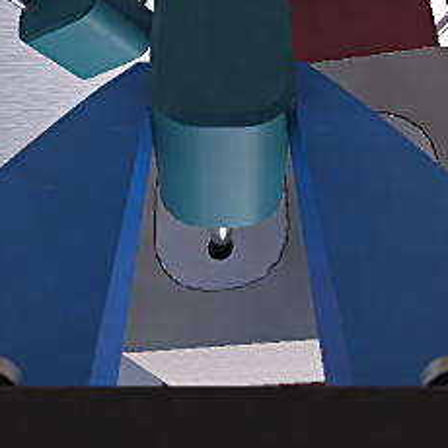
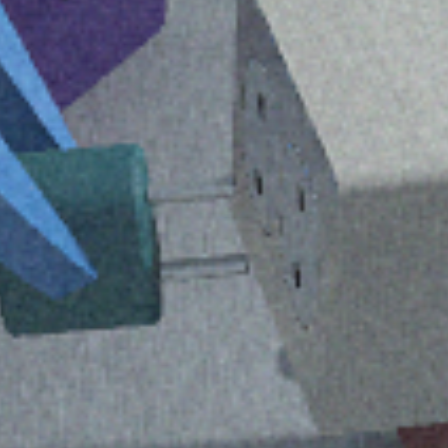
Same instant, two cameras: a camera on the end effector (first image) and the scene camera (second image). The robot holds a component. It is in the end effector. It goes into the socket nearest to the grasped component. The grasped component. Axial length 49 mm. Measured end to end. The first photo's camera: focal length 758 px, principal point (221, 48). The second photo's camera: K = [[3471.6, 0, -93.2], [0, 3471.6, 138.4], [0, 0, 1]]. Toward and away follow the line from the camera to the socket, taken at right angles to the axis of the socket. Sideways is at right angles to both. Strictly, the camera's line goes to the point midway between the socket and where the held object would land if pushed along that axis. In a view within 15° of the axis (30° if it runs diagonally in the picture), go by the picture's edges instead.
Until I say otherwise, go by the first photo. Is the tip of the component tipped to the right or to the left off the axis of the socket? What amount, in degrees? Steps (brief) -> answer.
Tip at (221, 193)
30 mm back along its center line: (221, 102)
If it were straight, that would be at (182, 125)
The difference has a component of 44.9 px to the right
At about 5.74 px/mm, that's 44.9 / 5.74 = 7.8 mm
Its rear end leans asin(7.8 / 30) = 15° that way, so its tip points to the left
=> Left, 15 degrees
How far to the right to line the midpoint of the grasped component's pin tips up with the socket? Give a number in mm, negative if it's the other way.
-1.4
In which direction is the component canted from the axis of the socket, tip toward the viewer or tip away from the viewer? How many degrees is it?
Toward, 1 degree
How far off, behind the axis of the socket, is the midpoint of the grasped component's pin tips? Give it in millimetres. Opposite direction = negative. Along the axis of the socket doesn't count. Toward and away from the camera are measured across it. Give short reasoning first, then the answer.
The first photo: tip at (221, 193), socket at (219, 205)
The second photo: tip at (242, 225), socket at (298, 236)
Let g be the gap along the axis, d the offset away from the first photo's camera, and s the offset to the right in the first photo
s ≈ 1.4 mm
In the first photo it looks 1.8 mm out along the axis: 0.44 g + 0.9 d - 0.01 s = 1.8
In the second photo it looks 10.7 mm out along the axis: 0.98 g + 0.04 d + 0.21 s = 10.7
Solving: g = 10.8 mm, d = -3.2 mm
=> -3.2
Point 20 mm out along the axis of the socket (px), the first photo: (197, 166)
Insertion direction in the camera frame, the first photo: [0.22, 0.55, 0.81]
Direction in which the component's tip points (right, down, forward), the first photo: [0.00, 0.67, 0.74]
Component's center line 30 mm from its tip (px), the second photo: (91, 239)
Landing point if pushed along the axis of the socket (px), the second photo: (295, 219)
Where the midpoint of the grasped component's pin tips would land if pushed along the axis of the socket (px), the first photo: (232, 213)
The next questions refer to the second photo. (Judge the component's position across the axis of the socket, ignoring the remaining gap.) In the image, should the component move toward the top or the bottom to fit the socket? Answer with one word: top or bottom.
bottom
